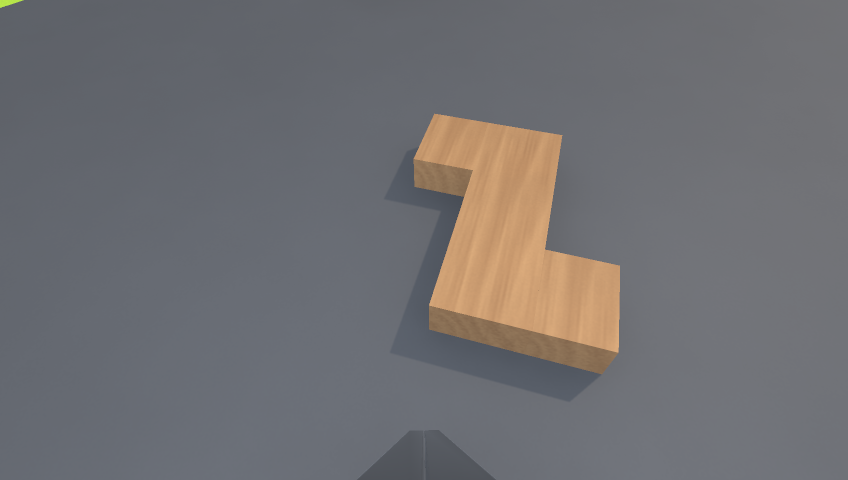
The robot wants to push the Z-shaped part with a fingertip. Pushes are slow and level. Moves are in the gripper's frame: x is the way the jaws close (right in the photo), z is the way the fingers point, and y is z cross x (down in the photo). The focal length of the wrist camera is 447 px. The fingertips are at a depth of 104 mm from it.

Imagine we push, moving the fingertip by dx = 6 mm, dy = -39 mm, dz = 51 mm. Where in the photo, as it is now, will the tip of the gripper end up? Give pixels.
(439, 228)

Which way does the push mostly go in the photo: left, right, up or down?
up

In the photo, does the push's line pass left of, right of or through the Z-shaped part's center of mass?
Left of it

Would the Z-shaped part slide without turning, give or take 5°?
No.

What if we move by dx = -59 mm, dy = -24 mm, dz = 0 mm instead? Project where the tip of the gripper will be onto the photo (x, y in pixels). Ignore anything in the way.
(153, 348)

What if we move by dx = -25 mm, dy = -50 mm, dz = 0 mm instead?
(301, 234)
